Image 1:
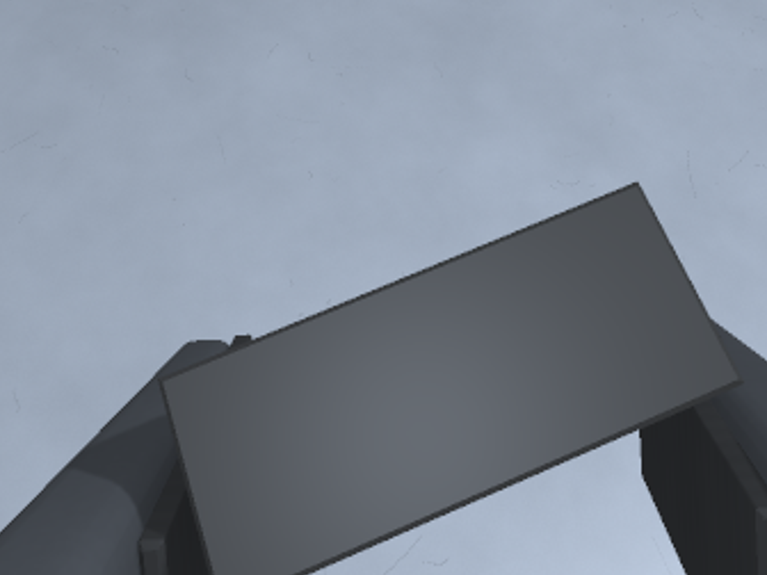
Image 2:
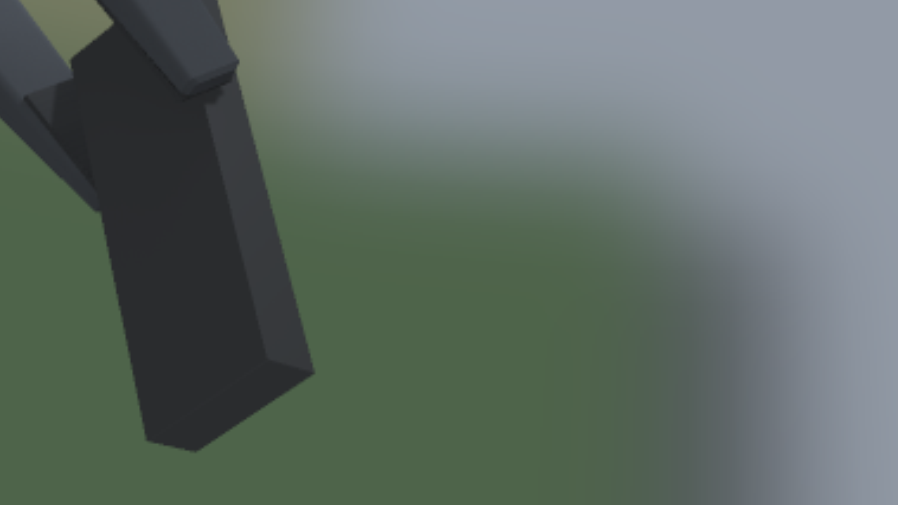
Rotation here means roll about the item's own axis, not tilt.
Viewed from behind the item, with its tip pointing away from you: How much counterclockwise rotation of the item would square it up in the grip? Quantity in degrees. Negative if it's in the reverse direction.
-18
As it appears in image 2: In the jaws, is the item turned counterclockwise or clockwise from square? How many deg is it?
clockwise, 18 deg
